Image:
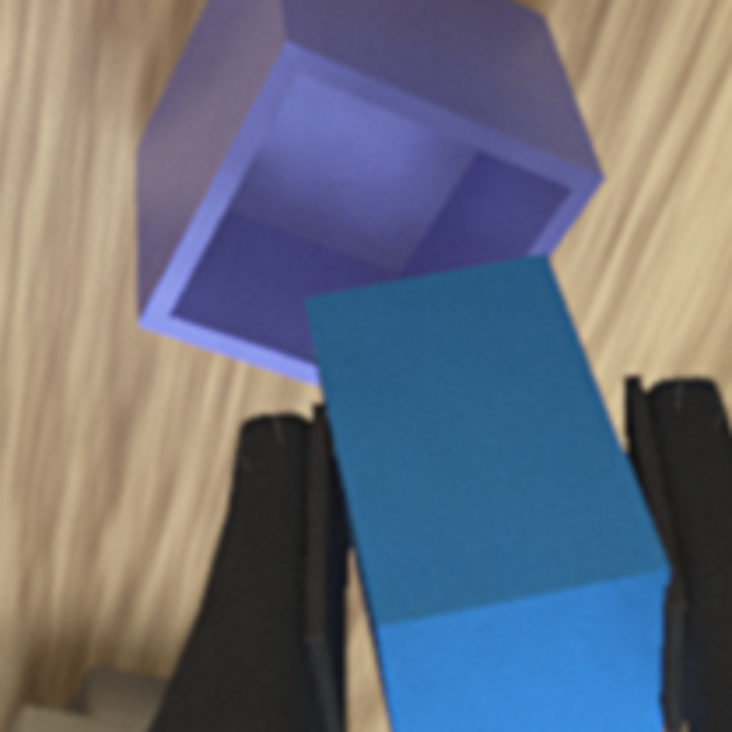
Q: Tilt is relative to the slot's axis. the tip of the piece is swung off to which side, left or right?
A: left
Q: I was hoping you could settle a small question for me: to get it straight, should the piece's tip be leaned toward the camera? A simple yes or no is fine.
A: No
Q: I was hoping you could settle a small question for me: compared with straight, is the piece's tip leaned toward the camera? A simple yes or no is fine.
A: Yes
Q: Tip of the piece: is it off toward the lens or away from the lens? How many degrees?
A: Toward the lens, 2°
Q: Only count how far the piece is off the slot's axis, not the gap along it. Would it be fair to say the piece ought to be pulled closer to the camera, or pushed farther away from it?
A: pulled
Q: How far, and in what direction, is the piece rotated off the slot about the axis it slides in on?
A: 34 degrees counterclockwise
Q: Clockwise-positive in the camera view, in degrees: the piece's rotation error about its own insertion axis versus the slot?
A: -34°
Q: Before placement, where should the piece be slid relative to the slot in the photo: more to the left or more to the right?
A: It should be slid more to the left.
